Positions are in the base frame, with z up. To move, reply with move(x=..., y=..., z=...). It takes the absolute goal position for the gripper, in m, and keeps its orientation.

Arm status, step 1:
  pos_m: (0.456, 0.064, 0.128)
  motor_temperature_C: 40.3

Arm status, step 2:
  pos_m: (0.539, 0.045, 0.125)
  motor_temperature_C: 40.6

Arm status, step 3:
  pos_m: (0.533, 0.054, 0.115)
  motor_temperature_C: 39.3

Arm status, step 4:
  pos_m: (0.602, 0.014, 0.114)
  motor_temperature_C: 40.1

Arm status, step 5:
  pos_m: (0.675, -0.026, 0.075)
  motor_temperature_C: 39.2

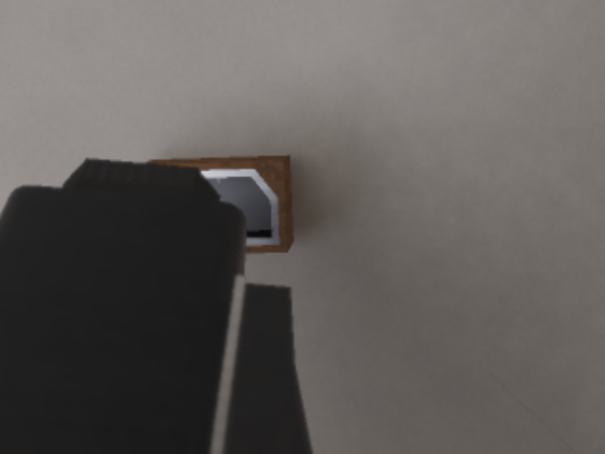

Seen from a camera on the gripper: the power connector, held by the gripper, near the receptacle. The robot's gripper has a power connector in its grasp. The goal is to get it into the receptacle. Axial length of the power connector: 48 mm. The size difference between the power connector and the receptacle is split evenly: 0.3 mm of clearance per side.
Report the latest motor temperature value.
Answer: 39.2 C

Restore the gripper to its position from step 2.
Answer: move(x=0.539, y=0.045, z=0.125)
